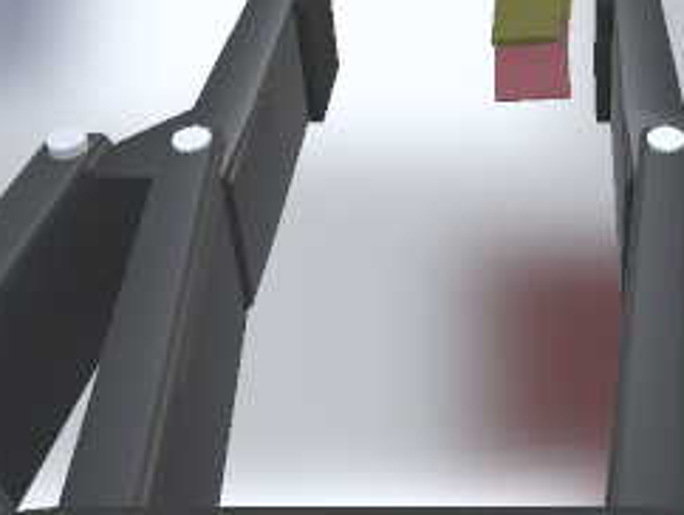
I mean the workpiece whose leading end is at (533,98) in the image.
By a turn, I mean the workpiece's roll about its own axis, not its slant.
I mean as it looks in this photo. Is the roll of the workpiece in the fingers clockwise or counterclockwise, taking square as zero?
Clockwise

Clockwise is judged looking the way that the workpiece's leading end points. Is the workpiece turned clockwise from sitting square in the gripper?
No
